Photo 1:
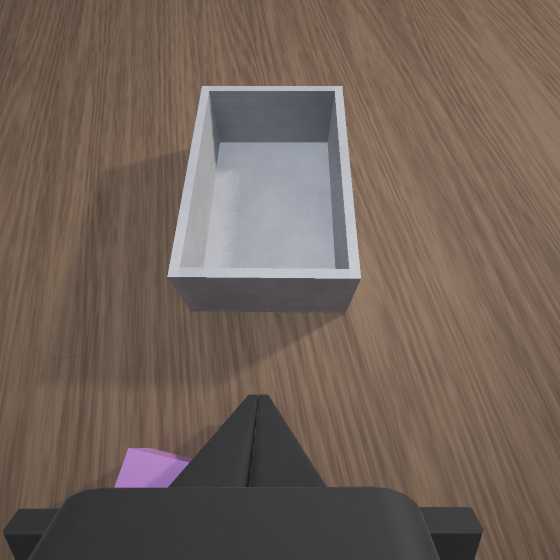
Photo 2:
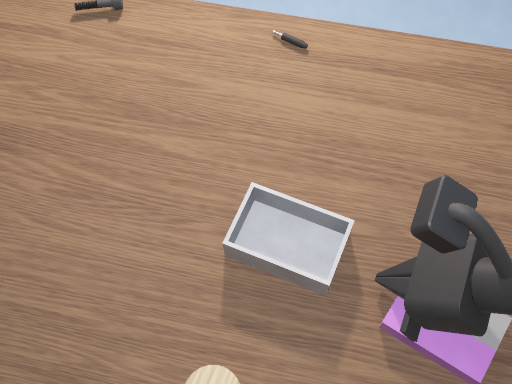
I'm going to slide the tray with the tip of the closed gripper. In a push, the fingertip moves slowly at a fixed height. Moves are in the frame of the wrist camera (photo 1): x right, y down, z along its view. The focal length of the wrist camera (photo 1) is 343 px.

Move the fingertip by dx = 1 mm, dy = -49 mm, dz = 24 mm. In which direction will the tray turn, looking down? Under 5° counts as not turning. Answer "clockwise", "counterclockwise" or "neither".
neither

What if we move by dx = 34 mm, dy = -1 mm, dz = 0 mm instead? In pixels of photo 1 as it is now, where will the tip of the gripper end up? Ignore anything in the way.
(347, 398)

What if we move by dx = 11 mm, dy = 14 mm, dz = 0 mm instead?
(287, 436)

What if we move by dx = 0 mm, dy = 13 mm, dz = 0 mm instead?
(258, 433)

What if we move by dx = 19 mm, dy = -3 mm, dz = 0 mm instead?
(306, 393)
